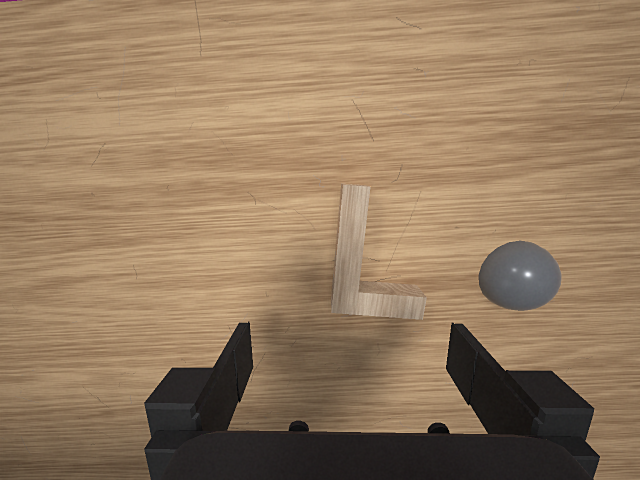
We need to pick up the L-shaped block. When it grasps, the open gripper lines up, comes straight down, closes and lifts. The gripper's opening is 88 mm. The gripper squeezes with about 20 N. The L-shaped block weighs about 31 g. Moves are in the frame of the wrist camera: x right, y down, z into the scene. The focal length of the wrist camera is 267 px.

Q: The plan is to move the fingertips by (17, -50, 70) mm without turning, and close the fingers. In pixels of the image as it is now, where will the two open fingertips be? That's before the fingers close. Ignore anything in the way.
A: (301, 236) and (425, 236)

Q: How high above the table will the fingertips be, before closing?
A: 8 mm

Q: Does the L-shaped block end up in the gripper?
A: Yes
